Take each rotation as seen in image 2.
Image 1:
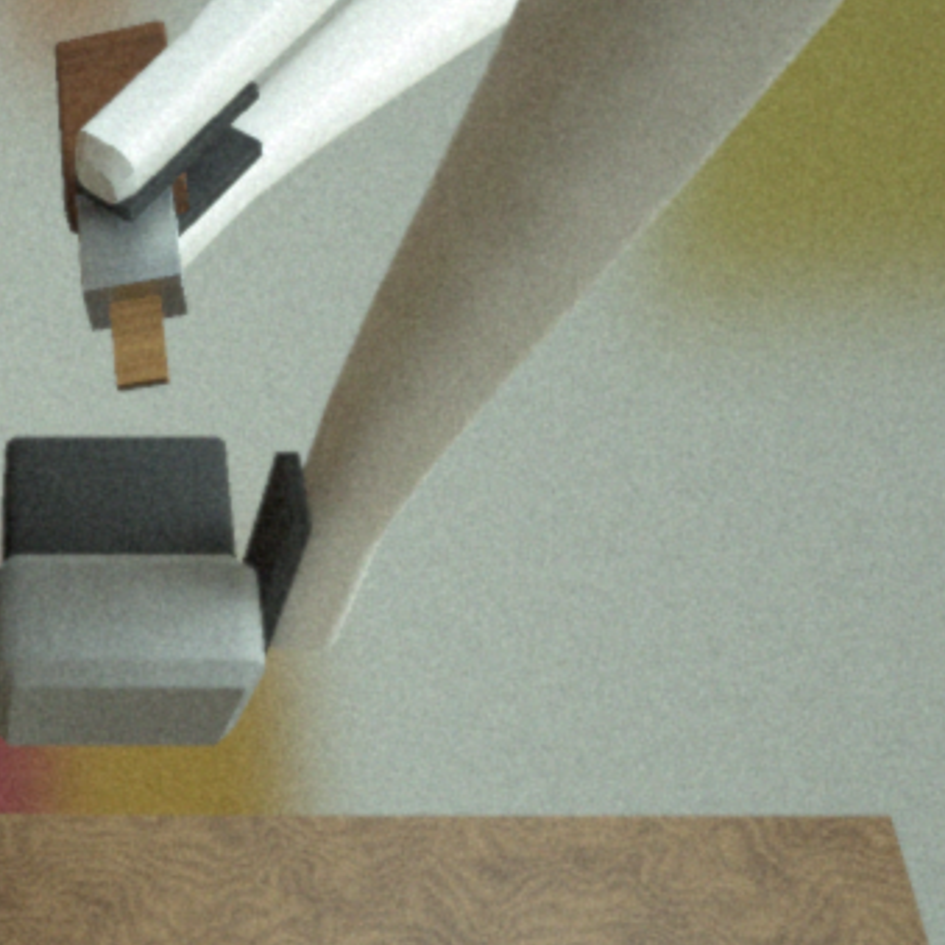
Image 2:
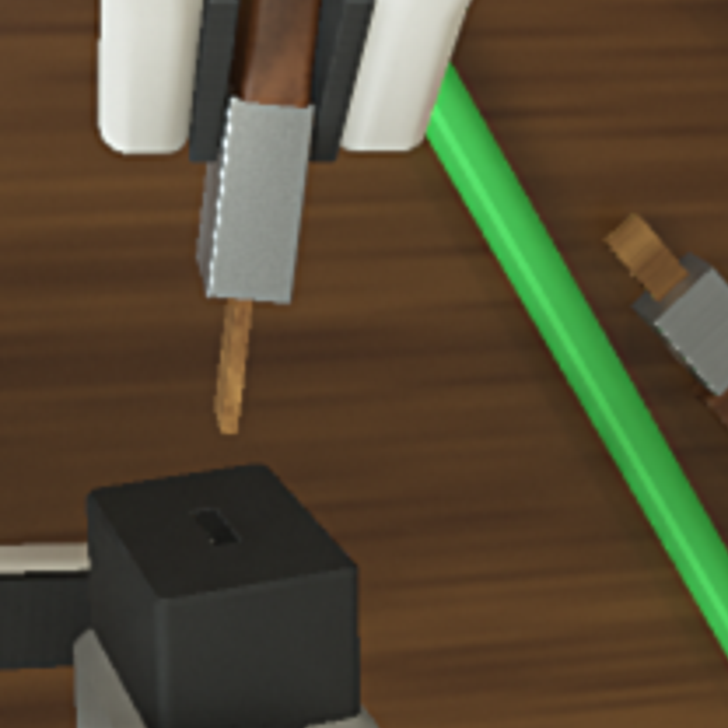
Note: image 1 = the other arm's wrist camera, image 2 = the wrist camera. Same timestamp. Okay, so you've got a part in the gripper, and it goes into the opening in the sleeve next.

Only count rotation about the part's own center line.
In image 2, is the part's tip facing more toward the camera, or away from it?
away
